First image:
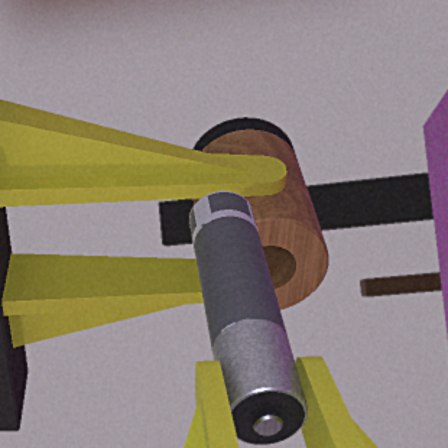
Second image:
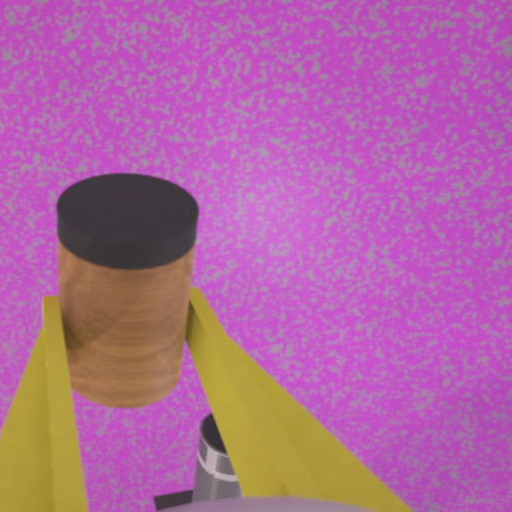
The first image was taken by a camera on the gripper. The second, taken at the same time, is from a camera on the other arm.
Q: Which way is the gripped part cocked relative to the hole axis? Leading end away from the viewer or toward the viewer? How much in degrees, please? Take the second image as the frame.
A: 1° toward
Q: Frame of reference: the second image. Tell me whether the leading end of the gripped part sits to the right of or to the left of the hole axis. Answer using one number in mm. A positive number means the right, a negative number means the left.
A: 21
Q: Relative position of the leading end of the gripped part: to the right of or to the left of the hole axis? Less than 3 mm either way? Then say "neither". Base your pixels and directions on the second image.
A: Right
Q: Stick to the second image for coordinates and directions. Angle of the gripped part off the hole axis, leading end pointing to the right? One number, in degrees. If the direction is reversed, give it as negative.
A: -1
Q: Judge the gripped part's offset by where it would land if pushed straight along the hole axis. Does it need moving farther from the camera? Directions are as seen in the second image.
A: Yes.
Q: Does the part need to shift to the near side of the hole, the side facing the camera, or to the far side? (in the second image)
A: far
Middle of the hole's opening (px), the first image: (267, 268)
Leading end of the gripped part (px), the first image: (220, 216)
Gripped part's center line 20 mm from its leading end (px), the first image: (238, 294)
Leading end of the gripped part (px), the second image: (229, 431)
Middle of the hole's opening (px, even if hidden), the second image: (119, 363)
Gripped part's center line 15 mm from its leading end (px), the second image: (222, 481)
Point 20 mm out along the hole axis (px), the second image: (116, 433)
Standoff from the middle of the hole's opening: 9 mm
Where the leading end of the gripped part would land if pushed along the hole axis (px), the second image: (235, 398)
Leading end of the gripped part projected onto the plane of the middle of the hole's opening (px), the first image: (215, 186)
